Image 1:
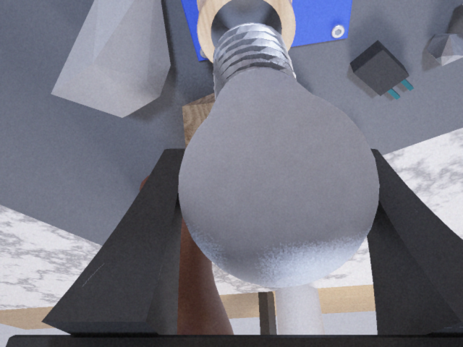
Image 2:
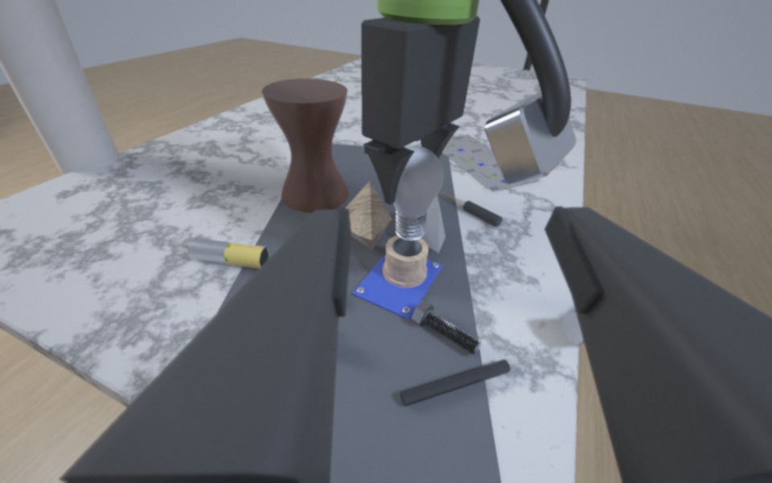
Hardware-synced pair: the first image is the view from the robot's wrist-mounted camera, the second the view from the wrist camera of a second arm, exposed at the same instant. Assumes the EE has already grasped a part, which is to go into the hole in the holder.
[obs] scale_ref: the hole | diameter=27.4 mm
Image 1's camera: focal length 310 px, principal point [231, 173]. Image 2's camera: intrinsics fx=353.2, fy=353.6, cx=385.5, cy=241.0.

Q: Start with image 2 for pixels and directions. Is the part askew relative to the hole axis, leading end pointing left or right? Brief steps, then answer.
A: Leading end at [410, 231]
50 mm back along its center line: [413, 182]
If it were straight, that would be at [415, 180]
The difference has a component of 2.4 px left
At about 1.3 px/mm, that's 2.4 / 1.3 = 1.8 mm
Its tail end leans asin(1.8 / 50) = 2° that way, so its leading end points right
Answer: right
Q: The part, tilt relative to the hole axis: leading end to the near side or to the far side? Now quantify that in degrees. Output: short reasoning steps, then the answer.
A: Leading end at [410, 231]
50 mm back along its center line: [413, 182]
If it were straight, that would be at [415, 180]
The difference has a component of 2.2 px to the near side
At about 0.63 px/mm, that's 2.2 / 0.63 = 3.5 mm
Its tail end leans asin(3.5 / 50) = 4° that way, so its leading end points to the far side
Answer: far side, 4 deg
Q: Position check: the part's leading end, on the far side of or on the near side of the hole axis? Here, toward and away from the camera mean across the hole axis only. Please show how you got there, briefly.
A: Image 2: leading end at [410, 231], hole at [407, 246]
Image 1: leading end at [248, 56], hole at [246, 33]
Let g be the gap along the axis, d the offset away from image 2's camera, and s the offset to the right in image 2
s ≈ 1.2 mm
In image 2 it looks 13.2 mm out along the axis: 0.77 g + 0.63 d = 13.2
In image 1 it looks 0.5 mm across the axis (right is positive): -0.89 d - 0.45 s = 0.5
Solving: g = 18.1 mm, d = -1.2 mm
Answer: near side
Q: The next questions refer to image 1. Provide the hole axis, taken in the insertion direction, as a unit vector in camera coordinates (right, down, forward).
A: [0.00, -0.80, 0.60]
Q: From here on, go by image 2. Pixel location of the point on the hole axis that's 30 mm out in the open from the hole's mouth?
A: [410, 219]
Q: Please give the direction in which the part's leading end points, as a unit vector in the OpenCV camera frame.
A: [0.00, 0.74, 0.67]
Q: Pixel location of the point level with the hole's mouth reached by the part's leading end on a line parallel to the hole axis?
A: [408, 247]
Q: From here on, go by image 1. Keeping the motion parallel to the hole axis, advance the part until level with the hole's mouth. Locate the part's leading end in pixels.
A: [247, 29]
